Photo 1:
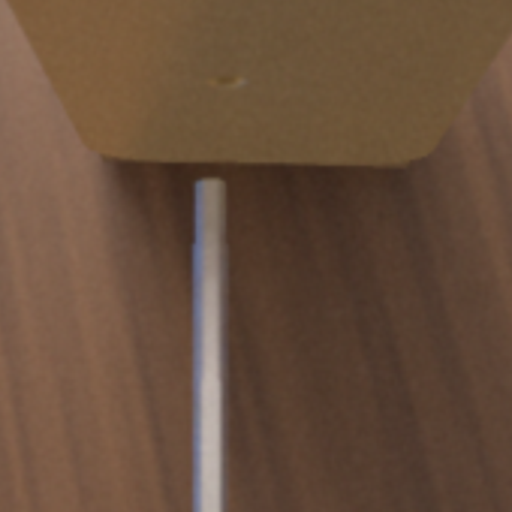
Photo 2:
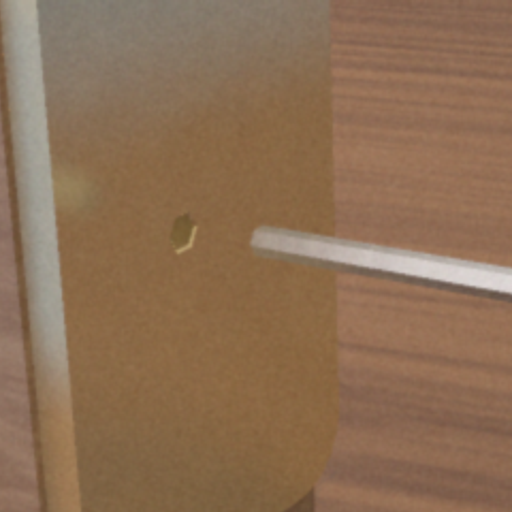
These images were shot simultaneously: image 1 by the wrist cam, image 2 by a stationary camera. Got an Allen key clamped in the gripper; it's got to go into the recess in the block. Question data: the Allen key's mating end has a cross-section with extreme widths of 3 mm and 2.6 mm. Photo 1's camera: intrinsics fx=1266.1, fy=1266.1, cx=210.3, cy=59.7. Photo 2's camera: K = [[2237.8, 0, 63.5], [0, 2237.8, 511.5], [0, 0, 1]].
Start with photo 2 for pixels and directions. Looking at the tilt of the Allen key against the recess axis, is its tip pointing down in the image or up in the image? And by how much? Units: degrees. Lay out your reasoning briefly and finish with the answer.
Tip at [258, 240]
20 mm back along its center line: [434, 271]
If it were straight, that would be at [431, 284]
The difference has a component of 12.6 px up in the image
At about 11.12 px/mm, that's 12.6 / 11.12 = 1.1 mm
Its rear end leans asin(1.1 / 20) = 3° that way, so its tip points down in the image
Answer: 3° down
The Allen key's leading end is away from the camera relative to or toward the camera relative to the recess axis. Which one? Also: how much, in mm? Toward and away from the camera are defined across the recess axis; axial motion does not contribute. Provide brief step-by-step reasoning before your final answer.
Photo 2: tip at [258, 240], recess at [183, 232]
Photo 1: tip at [210, 182], recess at [226, 81]
Let g be the gap along the axis, d the offset away from photo 2's camera, and s the offset downward in photo 2
s ≈ -1.1 mm
In photo 2 it looks 7.2 mm out along the axis: 0.79 g + 0.61 d = 7.2
In photo 1 it looks -1.3 mm across the axis (right is positive): 0.89 d - 0.45 s = -1.3
Solving: g = 10.7 mm, d = -2.0 mm
Answer: 2.0 mm toward
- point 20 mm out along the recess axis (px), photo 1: [222, 282]
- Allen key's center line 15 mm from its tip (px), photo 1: [210, 339]
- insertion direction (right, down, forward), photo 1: [0.02, -0.96, 0.29]
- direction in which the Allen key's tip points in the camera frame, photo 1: [0.00, -0.94, 0.33]
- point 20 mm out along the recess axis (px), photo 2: [345, 274]
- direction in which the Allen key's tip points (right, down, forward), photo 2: [-0.75, -0.22, 0.63]
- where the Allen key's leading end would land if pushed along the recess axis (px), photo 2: [173, 219]
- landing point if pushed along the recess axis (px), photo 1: [213, 76]
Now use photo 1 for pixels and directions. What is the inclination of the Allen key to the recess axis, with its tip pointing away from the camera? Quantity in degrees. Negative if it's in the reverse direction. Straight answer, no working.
3
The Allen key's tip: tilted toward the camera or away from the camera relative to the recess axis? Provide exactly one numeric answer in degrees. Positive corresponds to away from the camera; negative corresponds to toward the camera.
3
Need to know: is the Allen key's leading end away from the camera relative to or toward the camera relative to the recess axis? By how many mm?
1.9 mm toward
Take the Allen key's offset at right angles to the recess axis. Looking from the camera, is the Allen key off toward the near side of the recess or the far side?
Near side
